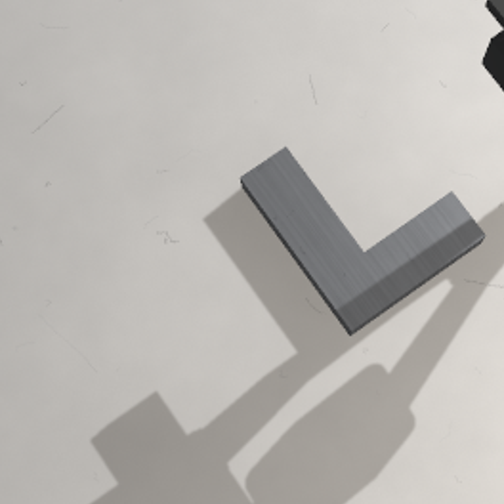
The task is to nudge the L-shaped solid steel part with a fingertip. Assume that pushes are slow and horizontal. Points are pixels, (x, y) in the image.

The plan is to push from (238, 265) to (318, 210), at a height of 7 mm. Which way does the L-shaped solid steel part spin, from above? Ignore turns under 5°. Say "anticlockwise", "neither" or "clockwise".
clockwise
